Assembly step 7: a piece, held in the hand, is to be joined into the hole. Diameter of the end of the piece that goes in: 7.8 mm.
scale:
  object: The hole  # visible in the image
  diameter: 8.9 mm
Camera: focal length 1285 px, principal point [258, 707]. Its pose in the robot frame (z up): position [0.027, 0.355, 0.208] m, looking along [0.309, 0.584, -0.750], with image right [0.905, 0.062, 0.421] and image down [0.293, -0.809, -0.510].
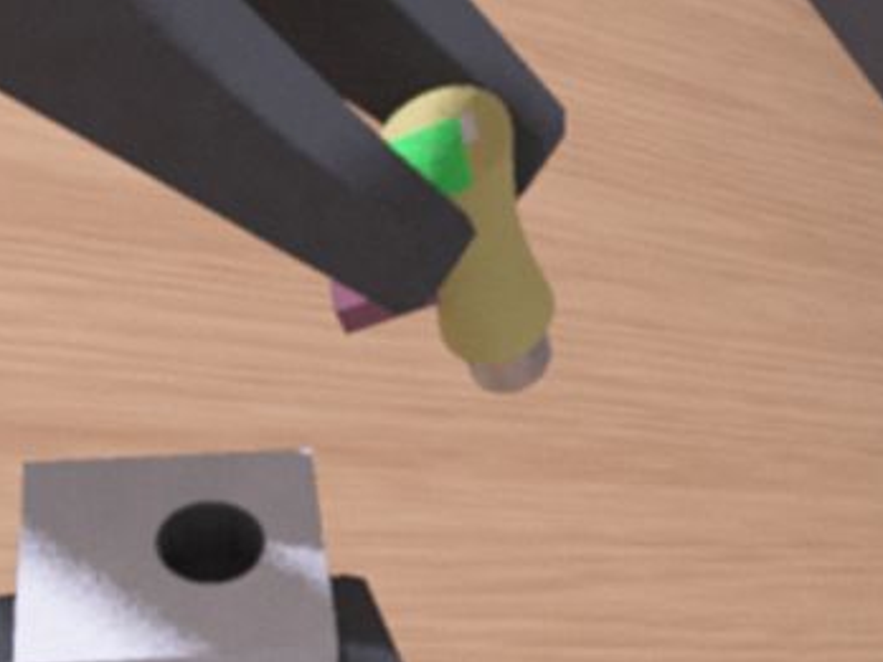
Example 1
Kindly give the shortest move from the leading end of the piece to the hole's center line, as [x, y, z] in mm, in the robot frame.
[-23.8, -22.1, -11.7]

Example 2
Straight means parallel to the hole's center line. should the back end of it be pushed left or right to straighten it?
right

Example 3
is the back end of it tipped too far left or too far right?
left

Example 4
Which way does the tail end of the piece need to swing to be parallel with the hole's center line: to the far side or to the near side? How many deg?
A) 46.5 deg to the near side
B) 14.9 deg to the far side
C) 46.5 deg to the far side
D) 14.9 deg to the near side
B

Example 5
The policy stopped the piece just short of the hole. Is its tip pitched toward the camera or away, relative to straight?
Its tip is pitched away from the camera.

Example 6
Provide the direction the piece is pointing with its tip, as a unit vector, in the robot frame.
[0.69, 0.26, -0.68]

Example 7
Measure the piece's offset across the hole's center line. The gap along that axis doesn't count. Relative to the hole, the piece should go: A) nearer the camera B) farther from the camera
A

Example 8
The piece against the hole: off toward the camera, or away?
away

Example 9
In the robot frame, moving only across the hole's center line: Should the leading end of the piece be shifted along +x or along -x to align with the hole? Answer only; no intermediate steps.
-x

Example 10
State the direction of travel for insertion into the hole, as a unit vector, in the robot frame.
[0.41, 0.04, -0.91]
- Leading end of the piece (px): [510, 360]
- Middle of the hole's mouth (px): [210, 541]
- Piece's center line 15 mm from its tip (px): [477, 257]
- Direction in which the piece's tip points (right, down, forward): [0.36, 0.34, 0.87]
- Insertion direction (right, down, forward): [-0.01, 0.55, 0.83]
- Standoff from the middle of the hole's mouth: 0.3 cm
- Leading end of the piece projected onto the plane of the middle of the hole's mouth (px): [506, 380]
